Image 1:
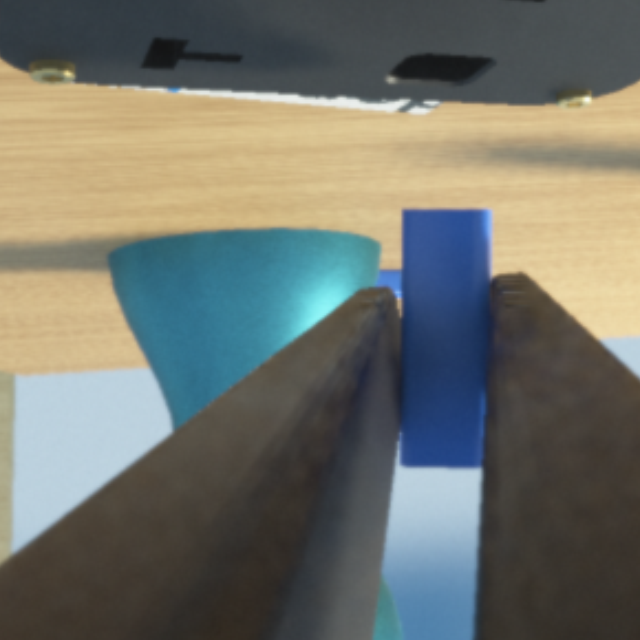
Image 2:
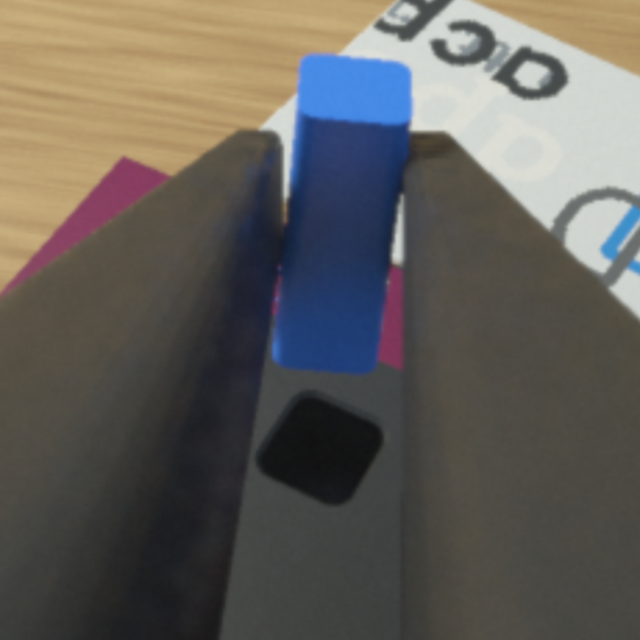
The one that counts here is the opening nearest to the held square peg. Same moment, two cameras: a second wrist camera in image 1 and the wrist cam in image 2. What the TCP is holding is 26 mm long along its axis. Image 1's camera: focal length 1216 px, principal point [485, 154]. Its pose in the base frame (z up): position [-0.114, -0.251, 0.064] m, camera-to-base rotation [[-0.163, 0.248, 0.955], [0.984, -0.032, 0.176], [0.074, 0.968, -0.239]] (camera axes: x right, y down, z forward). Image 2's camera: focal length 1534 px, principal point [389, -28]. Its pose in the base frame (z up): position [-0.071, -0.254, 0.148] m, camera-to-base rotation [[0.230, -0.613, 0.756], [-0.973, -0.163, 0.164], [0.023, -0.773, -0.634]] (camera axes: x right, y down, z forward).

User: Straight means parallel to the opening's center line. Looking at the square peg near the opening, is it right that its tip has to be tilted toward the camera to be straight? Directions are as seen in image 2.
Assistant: No
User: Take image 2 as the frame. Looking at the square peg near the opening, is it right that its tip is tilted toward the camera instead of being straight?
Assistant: Yes
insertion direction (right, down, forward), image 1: [-0.07, -0.97, 0.24]
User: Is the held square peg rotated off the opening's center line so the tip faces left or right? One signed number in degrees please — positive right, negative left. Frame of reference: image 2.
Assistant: -5
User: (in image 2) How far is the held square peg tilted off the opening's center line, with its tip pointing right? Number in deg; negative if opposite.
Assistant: -5
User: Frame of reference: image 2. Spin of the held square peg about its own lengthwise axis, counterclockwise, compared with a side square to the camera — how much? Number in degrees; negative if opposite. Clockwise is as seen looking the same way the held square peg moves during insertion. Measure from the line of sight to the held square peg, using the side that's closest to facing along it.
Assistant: 3
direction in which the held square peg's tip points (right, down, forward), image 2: [-0.11, 0.87, 0.49]
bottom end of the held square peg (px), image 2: [326, 334]
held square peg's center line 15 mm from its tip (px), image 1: [446, 353]
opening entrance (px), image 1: [440, 70]
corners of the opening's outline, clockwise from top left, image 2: [303, 387], [391, 427], [343, 509], [252, 465]
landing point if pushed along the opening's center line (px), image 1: [438, 74]
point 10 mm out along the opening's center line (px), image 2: [322, 381]
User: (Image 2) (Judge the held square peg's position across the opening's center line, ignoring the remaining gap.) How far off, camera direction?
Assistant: 1.3 mm too far from the camera.
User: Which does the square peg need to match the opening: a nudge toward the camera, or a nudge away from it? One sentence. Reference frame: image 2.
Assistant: It needs a nudge toward the camera.
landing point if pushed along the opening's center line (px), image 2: [326, 433]
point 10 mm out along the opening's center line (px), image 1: [446, 161]
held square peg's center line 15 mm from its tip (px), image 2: [342, 197]
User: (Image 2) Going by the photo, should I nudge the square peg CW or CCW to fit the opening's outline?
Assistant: Nudge it 26° CW.
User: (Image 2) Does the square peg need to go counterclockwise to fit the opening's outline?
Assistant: No
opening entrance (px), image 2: [322, 446]
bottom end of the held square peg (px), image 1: [447, 209]
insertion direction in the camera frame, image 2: [-0.02, 0.77, 0.63]
